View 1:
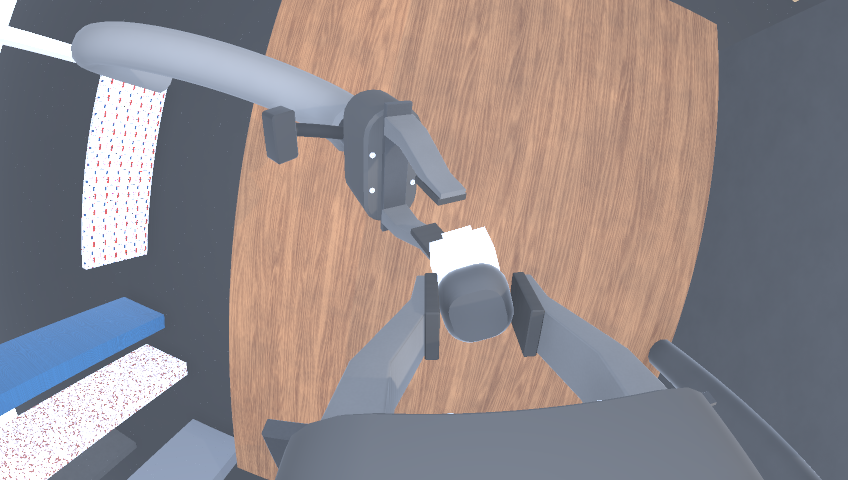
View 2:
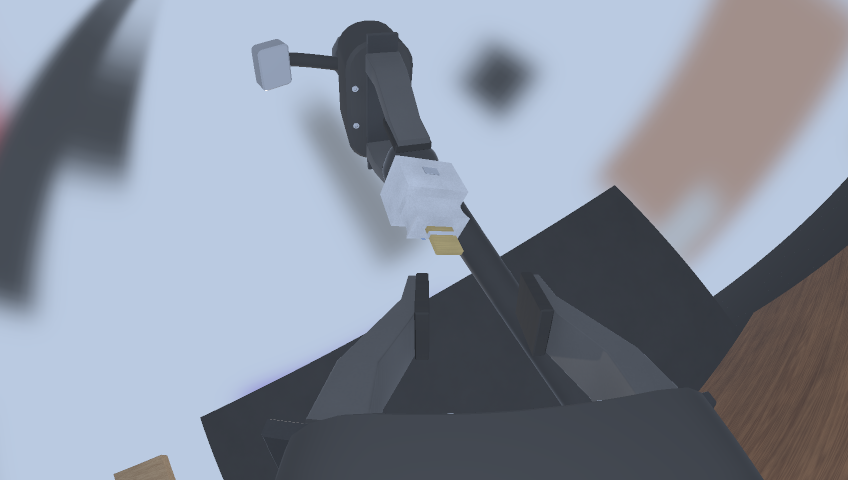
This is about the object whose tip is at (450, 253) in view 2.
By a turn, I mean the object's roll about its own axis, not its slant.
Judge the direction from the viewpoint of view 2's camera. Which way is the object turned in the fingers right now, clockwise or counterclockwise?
Clockwise
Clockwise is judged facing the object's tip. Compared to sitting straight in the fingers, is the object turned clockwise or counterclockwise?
Clockwise
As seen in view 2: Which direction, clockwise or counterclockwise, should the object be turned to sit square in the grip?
Counterclockwise
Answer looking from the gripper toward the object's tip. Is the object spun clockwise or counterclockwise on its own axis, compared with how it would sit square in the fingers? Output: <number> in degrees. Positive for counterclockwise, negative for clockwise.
17
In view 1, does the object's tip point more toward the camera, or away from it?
Away
